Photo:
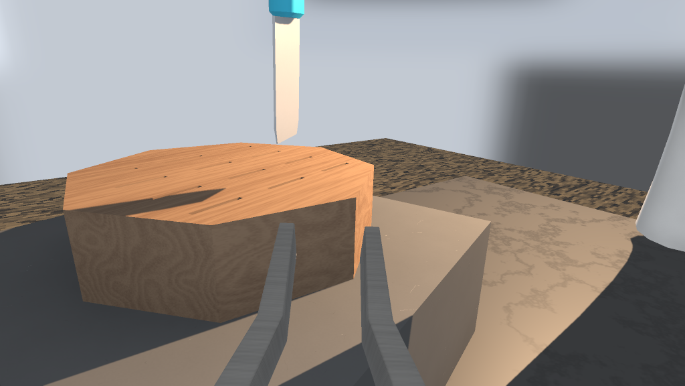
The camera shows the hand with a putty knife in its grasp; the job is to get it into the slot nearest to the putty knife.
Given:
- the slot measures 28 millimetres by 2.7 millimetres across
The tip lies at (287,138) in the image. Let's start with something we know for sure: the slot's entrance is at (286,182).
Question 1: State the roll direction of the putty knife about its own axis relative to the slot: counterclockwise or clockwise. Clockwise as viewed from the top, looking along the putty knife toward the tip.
counterclockwise
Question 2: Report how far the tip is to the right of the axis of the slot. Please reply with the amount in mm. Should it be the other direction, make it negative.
1
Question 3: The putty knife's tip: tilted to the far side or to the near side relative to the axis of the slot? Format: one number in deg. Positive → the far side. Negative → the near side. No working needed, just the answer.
5
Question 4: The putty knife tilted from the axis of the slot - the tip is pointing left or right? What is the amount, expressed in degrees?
left, 1°
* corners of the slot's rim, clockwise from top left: (266,188), (301,176), (305,177), (270,189)
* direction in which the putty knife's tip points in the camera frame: [-0.06, 0.92, 0.39]
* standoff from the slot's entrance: 25 mm
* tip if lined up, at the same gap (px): (285,137)
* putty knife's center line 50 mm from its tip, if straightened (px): (284,35)
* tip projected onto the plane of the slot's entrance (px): (288,184)
